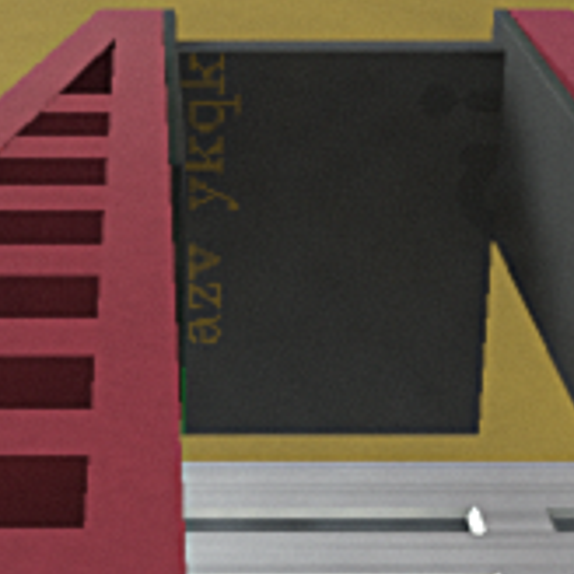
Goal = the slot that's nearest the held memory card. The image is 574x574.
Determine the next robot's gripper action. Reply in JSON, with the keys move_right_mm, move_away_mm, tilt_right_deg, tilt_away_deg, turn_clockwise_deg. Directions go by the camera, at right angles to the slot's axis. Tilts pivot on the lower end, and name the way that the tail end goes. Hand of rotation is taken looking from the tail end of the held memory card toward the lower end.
{"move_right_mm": 0.0, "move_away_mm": 0.1, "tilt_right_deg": 0, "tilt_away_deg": 0, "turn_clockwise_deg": 0}
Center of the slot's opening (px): (322, 520)
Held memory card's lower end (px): (325, 429)
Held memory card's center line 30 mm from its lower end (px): (338, 69)
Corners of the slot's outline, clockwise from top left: (171, 511), (470, 511), (475, 528), (172, 528)
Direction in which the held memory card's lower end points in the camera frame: [0.00, 0.95, 0.31]
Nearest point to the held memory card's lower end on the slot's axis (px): (325, 429)
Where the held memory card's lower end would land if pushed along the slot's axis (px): (322, 520)
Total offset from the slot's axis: 0.1 mm
